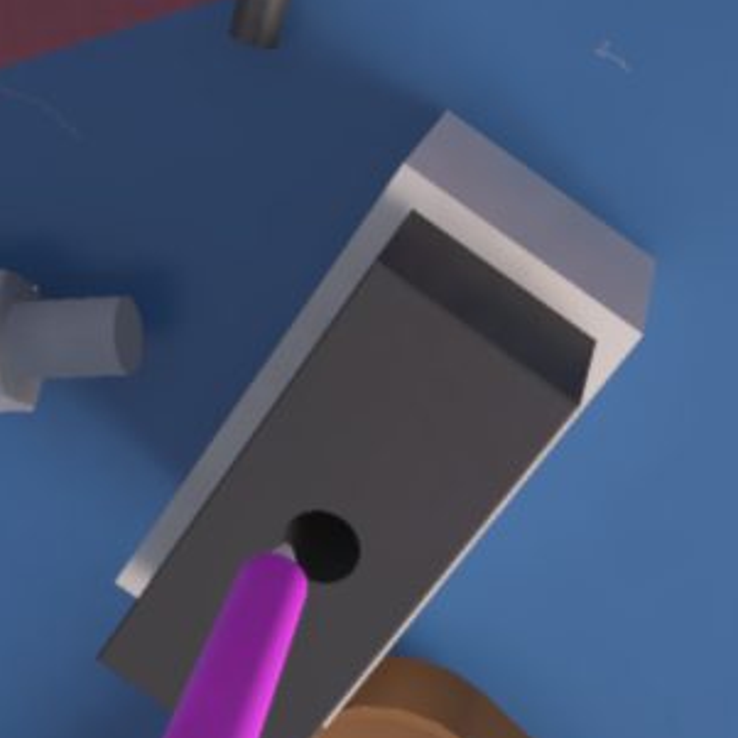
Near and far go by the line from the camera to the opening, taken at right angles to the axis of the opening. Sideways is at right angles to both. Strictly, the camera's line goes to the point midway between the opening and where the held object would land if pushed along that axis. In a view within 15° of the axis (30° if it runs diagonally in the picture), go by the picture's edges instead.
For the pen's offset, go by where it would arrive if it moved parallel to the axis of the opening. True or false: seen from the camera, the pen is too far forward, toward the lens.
True
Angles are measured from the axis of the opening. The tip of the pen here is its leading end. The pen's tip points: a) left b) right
a
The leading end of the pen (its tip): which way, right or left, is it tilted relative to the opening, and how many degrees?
Left, 3.1°
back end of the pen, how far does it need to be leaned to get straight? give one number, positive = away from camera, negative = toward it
+9.4°
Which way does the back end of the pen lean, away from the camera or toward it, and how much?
Toward the camera, 9.4 degrees.
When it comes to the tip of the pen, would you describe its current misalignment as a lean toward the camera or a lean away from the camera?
Away
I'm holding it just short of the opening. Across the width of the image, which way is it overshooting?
To the left.
